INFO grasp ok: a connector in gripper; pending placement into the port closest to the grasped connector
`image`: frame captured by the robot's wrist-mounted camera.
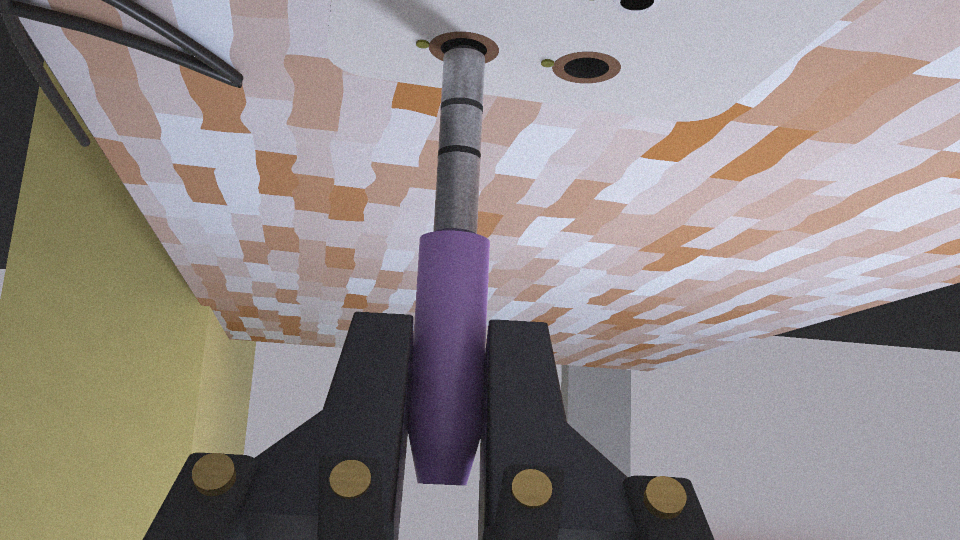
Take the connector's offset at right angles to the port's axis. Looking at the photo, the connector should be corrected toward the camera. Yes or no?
Yes
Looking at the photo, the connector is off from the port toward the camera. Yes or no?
No
